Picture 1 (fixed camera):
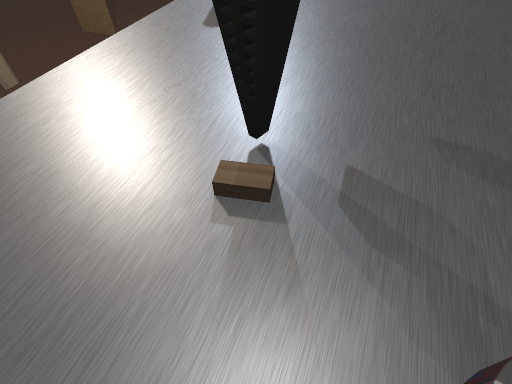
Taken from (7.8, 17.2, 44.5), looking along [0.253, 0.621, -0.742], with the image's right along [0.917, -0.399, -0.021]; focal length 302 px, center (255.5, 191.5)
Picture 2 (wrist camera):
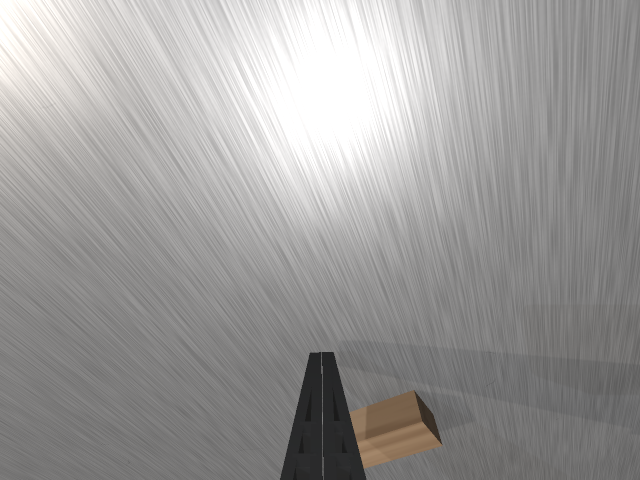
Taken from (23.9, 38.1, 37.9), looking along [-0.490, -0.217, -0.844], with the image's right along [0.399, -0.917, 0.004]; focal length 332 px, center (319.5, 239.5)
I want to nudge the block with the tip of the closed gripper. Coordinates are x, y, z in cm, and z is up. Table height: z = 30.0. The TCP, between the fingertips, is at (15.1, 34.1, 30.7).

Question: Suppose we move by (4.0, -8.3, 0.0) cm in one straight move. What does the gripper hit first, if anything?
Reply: Nothing

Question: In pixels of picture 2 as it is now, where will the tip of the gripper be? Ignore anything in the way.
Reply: (598, 357)

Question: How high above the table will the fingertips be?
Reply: 0.7 cm
